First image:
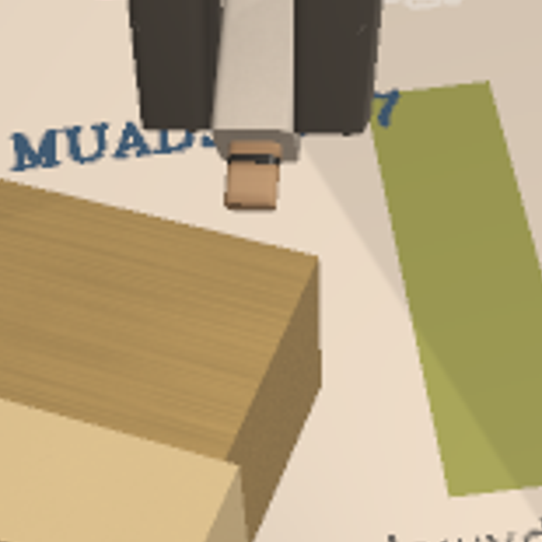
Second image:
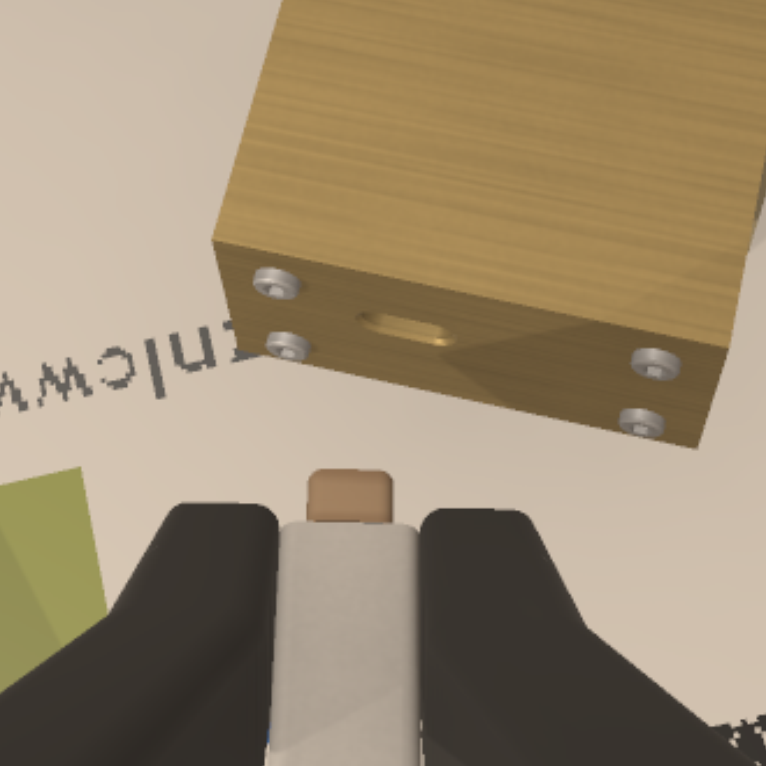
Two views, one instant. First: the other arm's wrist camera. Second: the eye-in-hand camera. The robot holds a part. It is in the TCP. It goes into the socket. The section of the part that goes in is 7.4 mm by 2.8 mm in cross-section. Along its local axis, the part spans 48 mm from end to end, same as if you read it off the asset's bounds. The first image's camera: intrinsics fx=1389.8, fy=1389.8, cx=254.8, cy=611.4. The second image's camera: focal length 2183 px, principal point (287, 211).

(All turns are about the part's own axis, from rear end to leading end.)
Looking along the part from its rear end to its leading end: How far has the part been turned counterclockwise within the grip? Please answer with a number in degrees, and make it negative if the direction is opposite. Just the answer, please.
0
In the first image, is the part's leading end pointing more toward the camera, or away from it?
Toward
